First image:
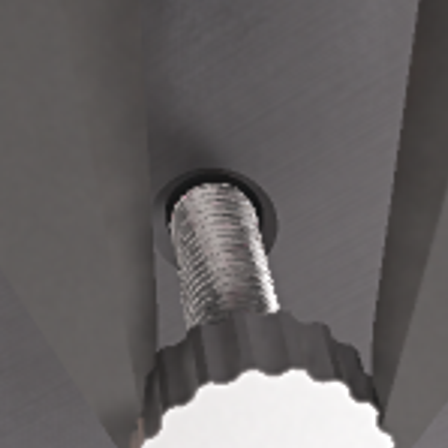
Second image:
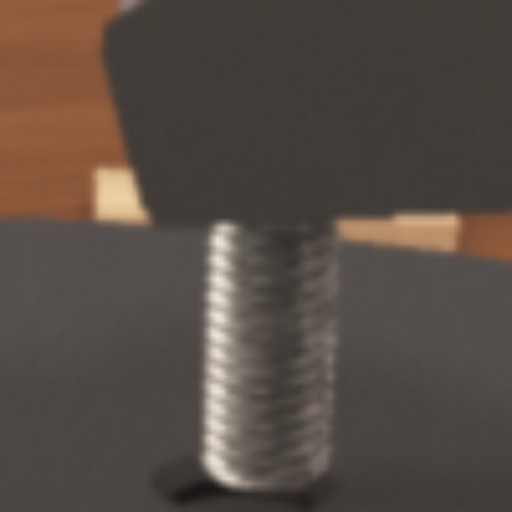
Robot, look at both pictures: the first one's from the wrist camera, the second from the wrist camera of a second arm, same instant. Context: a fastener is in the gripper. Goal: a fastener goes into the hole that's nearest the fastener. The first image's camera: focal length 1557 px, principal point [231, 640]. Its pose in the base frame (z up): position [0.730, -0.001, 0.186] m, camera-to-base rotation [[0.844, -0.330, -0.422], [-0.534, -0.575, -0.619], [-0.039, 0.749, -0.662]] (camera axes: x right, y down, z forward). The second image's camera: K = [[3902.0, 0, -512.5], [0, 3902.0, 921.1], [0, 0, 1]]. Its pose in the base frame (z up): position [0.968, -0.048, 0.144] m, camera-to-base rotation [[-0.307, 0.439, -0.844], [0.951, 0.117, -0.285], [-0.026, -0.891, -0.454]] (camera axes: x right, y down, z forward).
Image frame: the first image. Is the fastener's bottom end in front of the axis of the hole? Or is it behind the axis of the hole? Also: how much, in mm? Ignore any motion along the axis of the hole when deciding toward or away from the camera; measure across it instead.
In front, 2.1 mm
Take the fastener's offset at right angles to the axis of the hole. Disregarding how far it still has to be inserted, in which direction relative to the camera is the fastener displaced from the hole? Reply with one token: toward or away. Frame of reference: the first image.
toward
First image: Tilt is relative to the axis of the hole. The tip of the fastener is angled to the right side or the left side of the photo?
It is angled to the left side.
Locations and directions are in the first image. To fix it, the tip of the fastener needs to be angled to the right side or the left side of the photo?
It needs to be angled to the right side.
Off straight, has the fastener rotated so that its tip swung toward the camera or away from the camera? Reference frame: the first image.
Away from the camera
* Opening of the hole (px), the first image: [213, 225]
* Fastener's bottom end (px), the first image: [212, 220]
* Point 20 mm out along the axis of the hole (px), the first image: [204, 331]
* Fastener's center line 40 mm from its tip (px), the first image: [254, 427]
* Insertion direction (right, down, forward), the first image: [0.04, -0.75, 0.66]
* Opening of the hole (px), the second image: [243, 483]
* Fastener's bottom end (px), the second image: [265, 463]
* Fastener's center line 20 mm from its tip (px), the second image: [274, 236]
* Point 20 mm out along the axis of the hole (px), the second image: [259, 243]
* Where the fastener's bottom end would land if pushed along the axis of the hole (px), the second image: [263, 490]
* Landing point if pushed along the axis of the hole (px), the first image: [213, 209]
